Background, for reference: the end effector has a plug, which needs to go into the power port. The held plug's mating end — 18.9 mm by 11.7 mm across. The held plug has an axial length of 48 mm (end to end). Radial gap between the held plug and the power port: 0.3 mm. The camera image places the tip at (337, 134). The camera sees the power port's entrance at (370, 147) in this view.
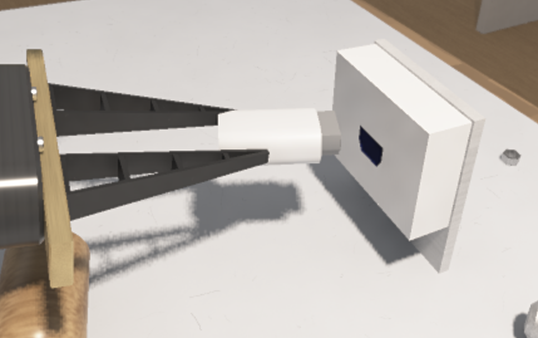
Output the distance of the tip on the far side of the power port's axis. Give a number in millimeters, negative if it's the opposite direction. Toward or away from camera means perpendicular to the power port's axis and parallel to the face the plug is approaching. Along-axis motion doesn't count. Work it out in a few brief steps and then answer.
Tip at (337, 134), power port at (370, 147)
Gap along the axis ≈ 16.1 mm
Pushed straight in, it lands at (370, 126)
Its miss has a component of 5.4 px closer to the camera
Scale that way ≈ 1.09 px/mm
Offset = 5.4 / 1.09 = 5.0 mm
So: -5.0

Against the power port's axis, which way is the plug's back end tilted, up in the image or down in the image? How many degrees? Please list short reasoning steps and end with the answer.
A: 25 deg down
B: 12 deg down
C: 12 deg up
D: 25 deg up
Tip at (337, 134)
30 mm back along its center line: (265, 137)
If it were straight, that would be at (271, 150)
The difference has a component of 15.2 px up in the image
At about 2.48 px/mm, that's 15.2 / 2.48 = 6.1 mm
Its back end leans asin(6.1 / 30) = 12° that way, so its tip points down in the image
So: C

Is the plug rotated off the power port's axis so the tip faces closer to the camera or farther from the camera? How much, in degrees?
16 deg closer

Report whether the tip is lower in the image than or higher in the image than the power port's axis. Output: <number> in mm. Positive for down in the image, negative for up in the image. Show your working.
Tip at (337, 134), power port at (370, 147)
Gap along the axis ≈ 16.1 mm
Pushed straight in, it lands at (370, 126)
Its miss has a component of 20.9 px up in the image
Scale that way ≈ 2.29 px/mm
Offset = 20.9 / 2.29 = 9.1 mm
So: -9.1

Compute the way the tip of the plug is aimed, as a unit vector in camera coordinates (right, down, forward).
[0.98, -0.04, 0.21]

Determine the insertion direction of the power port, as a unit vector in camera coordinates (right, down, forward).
[0.85, -0.23, 0.48]
